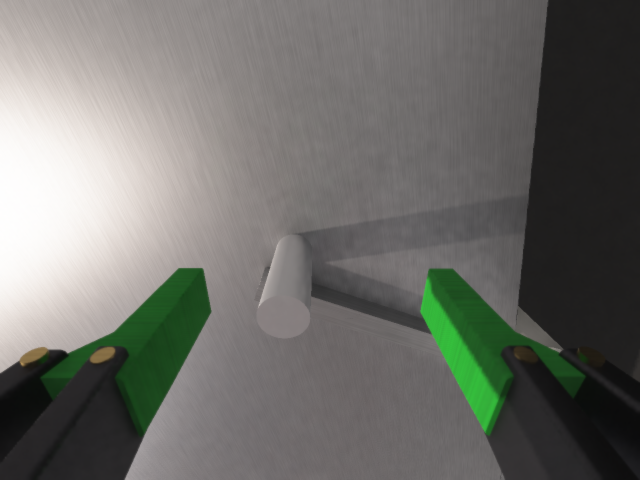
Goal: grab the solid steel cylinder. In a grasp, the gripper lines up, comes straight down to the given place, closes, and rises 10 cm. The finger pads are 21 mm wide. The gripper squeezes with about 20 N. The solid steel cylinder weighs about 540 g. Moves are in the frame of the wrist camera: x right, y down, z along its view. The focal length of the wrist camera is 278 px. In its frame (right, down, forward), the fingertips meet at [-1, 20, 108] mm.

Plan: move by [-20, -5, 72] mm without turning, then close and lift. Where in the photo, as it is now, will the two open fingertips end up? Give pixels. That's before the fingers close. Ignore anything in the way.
[222, 262] and [352, 262]

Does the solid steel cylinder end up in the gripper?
No

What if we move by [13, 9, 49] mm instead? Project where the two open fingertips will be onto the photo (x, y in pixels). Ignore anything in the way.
[266, 290] and [415, 290]

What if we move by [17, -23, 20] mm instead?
[262, 233] and [444, 234]
